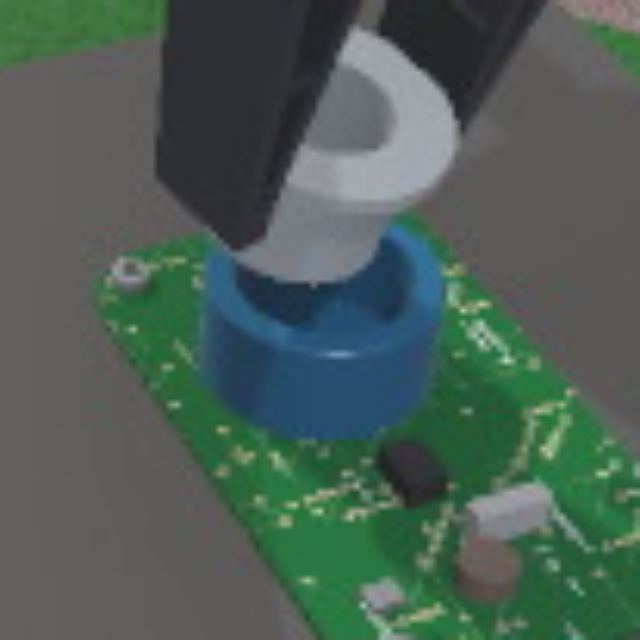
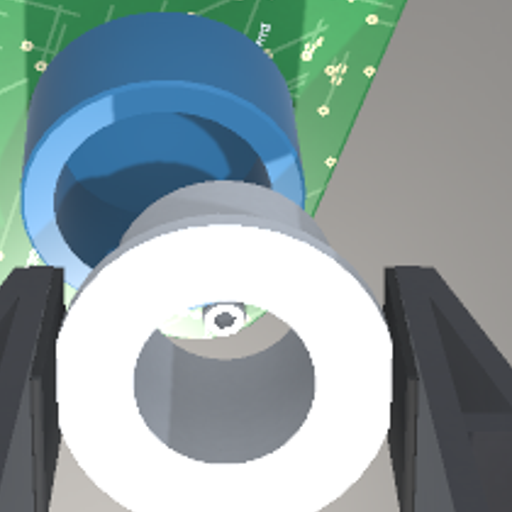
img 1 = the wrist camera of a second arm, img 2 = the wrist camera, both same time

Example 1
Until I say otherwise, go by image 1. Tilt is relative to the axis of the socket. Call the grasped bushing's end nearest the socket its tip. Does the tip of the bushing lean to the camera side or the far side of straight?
It leans to the far side, by 6°.
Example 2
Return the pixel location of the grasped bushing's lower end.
(288, 213)
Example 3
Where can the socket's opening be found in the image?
(325, 274)
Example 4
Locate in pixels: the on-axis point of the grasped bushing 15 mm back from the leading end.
(325, 114)
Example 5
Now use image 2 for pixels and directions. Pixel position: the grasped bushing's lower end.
(224, 286)
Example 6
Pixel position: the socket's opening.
(163, 203)
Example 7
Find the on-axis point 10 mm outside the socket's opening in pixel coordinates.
(165, 271)
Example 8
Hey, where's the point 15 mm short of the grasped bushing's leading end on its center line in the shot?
(224, 375)
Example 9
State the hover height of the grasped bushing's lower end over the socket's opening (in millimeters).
10.1 mm
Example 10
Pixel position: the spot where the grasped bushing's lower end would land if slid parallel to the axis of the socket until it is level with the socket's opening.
(218, 216)
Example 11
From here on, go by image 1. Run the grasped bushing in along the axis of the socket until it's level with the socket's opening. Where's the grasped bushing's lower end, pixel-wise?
(281, 285)
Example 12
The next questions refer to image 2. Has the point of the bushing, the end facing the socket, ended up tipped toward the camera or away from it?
Away from it
